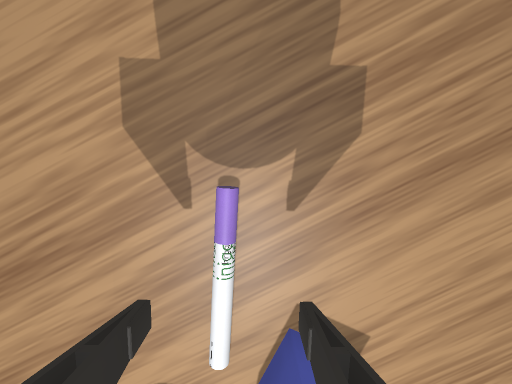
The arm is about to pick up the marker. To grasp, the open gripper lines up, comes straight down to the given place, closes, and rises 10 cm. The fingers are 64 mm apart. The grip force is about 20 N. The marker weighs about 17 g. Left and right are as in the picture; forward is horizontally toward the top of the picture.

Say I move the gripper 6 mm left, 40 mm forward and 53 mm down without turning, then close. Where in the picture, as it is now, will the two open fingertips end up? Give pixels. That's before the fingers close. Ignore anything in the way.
[174, 201] and [274, 203]

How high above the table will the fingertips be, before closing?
26 mm

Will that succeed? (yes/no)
no

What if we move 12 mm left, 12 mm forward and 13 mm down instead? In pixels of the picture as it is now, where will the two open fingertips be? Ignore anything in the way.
[135, 273] and [268, 275]

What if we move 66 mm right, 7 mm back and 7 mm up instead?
[307, 337] and [459, 339]
